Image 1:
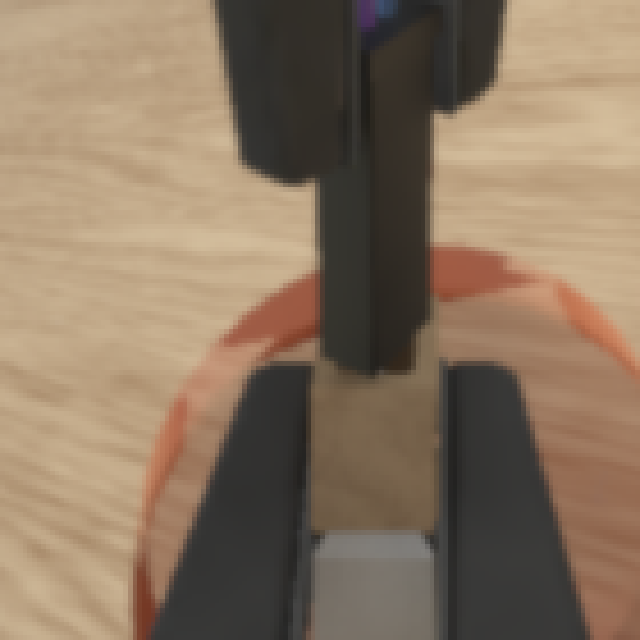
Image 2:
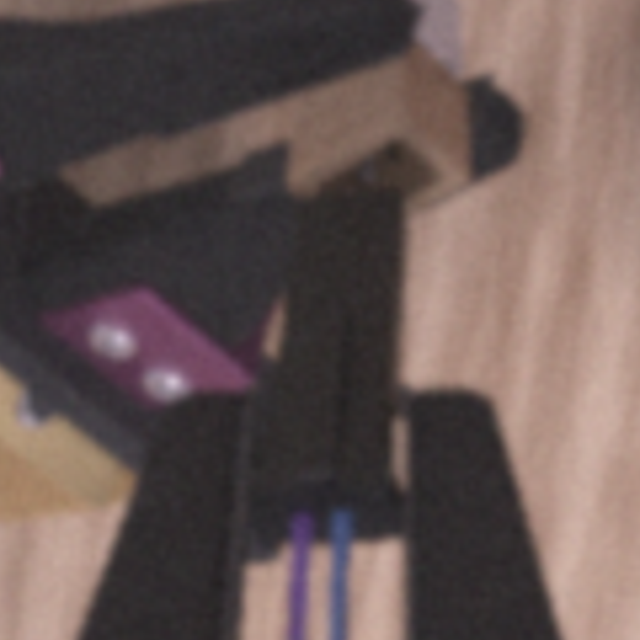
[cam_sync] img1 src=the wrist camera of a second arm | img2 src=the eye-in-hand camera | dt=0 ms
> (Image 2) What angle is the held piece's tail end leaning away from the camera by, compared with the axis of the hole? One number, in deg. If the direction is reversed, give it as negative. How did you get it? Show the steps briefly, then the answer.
If it were straight, the held piece would be seen about 45° from end-on
It's seen about 48° from end-on
Its tail end leans 48 - 45 = 3° away from the camera, so its tip points toward the camera
Answer: 3
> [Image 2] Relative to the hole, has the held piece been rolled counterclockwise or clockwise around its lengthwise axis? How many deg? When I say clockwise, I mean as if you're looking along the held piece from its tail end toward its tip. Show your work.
Across its tip, its midline runs from (304, 215) to (405, 207)
Matched to the hole, that would run from (315, 233) to (395, 189)
So it's rolled about 29° clockwise
Answer: 29° clockwise
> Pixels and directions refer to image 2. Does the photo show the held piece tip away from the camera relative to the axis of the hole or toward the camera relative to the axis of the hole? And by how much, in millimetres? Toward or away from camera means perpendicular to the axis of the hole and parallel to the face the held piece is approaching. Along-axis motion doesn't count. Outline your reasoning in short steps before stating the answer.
Image 2: tip at (354, 211), hole at (379, 183)
Image 1: tip at (376, 338), hole at (378, 337)
Let g be the gap along the axis, d the offset away from image 2's camera, and s the offset to the right in image 2
s ≈ -1.8 mm
In image 2 it looks 2.0 mm out along the axis: 0.7 g + 0.71 d + 0.01 s = 2.0
In image 1 it looks -0.1 mm out along the axis: 0.86 g - 0.36 d + 0.37 s = -0.1
Solving: g = 1.3 mm, d = 1.6 mm
Answer: 1.6 mm away
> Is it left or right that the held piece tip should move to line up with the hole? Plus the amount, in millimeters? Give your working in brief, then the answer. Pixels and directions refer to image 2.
Tip at (354, 211), hole at (379, 183)
Gap along the axis ≈ 1.4 mm
Pushed straight in, it lands at (355, 198)
Its miss has a component of 23.5 px left
Scale that way ≈ 12.79 px/mm
Offset = 23.5 / 12.79 = 1.8 mm
Answer: 1.8 mm right
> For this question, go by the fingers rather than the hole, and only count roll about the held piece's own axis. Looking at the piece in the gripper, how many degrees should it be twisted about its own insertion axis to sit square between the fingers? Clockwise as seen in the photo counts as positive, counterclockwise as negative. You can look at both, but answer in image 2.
9°
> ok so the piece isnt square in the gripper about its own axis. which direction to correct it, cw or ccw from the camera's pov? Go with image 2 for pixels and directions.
cw
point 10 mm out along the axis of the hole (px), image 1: (379, 205)
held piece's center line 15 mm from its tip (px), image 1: (375, 141)
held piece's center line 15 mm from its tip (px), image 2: (337, 388)
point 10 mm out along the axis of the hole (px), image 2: (377, 289)
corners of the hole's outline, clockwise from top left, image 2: (312, 188), (400, 133), (446, 178), (358, 232)
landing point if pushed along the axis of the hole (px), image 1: (376, 356)
